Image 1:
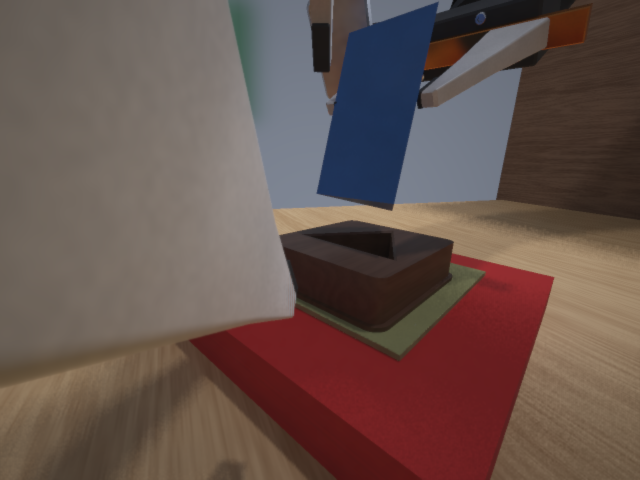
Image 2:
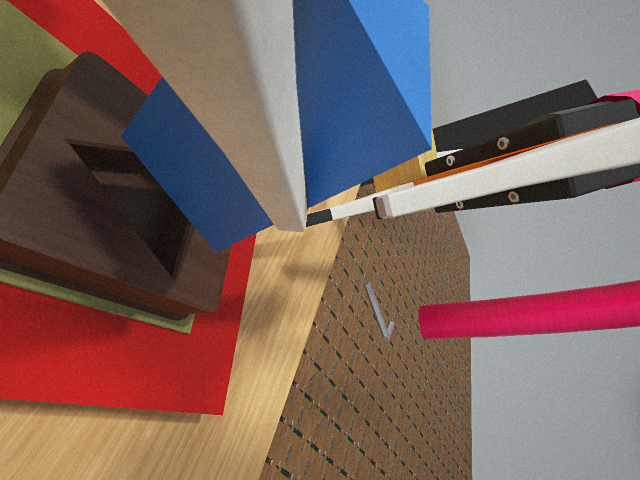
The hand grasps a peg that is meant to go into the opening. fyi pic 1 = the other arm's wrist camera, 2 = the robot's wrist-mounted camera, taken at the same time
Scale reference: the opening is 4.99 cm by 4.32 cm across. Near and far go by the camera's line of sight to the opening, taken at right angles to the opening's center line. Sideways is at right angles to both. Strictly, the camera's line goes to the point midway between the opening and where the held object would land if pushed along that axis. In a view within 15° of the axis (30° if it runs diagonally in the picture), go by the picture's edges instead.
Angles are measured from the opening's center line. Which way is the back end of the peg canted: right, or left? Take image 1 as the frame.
It's canted right.

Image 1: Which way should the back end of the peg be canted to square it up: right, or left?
It should be canted left.

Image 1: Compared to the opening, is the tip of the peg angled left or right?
Left.

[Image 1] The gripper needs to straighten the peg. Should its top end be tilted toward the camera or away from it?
toward

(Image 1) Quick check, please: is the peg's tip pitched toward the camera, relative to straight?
Yes

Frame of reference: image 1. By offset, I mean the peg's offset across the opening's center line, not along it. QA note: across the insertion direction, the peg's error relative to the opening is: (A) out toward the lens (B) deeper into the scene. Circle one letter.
A
